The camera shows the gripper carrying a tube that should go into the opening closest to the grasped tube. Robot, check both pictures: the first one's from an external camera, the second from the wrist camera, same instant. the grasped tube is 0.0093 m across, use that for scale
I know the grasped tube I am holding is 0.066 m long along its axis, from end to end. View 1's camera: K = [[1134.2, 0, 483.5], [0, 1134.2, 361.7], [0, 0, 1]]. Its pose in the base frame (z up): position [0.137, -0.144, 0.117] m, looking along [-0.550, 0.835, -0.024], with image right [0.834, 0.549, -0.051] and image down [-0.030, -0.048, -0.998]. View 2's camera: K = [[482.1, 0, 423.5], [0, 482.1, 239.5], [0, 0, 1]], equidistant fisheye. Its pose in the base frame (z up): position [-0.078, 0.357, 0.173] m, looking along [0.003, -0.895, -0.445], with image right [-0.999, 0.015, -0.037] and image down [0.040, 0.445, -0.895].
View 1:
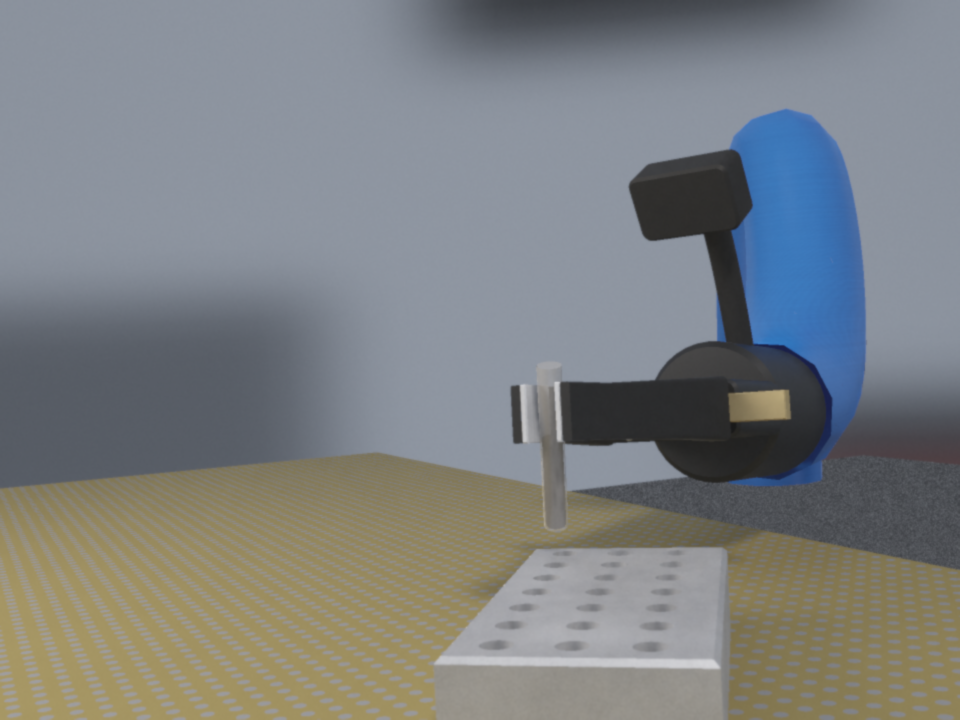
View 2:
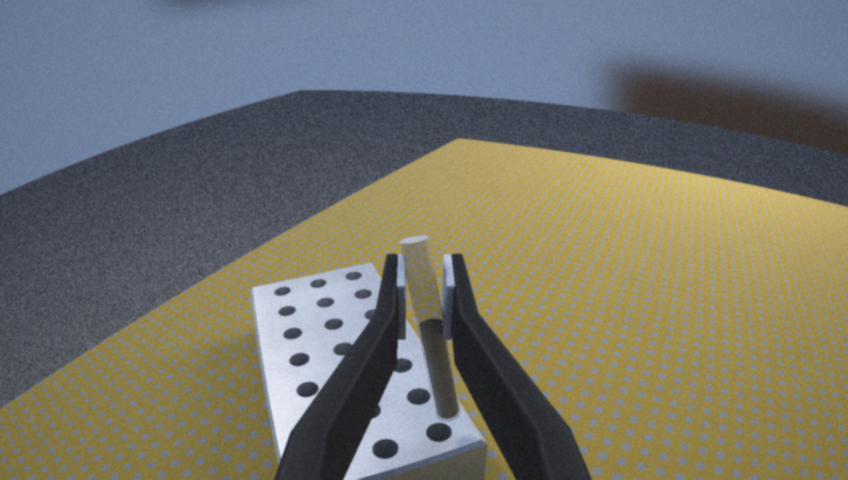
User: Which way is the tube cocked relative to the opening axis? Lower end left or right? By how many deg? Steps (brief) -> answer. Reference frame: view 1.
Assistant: Lower end at (556, 527)
50 mm back along its center line: (550, 406)
If it were straight, that would be at (549, 398)
The difference has a component of 0.8 px right
At about 2.63 px/mm, that's 0.8 / 2.63 = 0.3 mm
Its top leans asin(0.3 / 50) = 0° that way
Final answer: 0 deg
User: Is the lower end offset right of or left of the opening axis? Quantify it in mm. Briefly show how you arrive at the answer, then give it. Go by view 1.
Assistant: Lower end at (556, 527), opening at (565, 553)
Gap along the axis ≈ 10.0 mm
Pushed straight in, it lands at (557, 552)
Its miss has a component of 7.8 px left
Scale that way ≈ 2.58 px/mm
Offset = 7.8 / 2.58 = 3.0 mm
Final answer: left, 3.0 mm
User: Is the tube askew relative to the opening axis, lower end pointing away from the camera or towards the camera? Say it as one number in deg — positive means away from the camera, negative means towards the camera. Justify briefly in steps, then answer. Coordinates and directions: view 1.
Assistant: If it were straight, the tube would be seen about 80° from end-on
It's seen about 64° from end-on
Its top leans 80 - 64 = 16° towards the camera, so its lower end points away from the camera
Final answer: +16
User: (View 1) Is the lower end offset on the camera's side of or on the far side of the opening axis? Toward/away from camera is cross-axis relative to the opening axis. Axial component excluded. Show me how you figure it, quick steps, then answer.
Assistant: View 1: lower end at (556, 527), opening at (565, 553)
View 2: lower end at (448, 415), opening at (438, 432)
Let g be the gap along the axis, d the offset away from view 1's camera, and s the offset to the right in view 1
s ≈ -3.0 mm
In view 1 it looks 10.3 mm out along the axis: 0.98 g + 0.19 d = 10.3
In view 2 it looks 6.2 mm out along the axis: 0.65 g - 0.65 d - 0.39 s = 6.2
Solving: g = 10.1 mm, d = 2.3 mm
Final answer: far side
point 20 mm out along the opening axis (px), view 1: (562, 502)
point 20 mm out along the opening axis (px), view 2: (437, 395)
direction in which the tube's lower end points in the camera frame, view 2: [0.18, 0.96, 0.21]
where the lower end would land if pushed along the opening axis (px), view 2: (448, 432)
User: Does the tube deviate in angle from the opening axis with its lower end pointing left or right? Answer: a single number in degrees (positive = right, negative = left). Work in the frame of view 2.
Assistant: +9
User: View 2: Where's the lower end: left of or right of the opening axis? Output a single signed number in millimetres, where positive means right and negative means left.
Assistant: +3.8
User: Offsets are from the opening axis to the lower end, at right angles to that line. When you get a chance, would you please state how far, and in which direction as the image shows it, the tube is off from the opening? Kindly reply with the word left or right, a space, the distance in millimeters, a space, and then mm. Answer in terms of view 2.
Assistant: right 3.8 mm
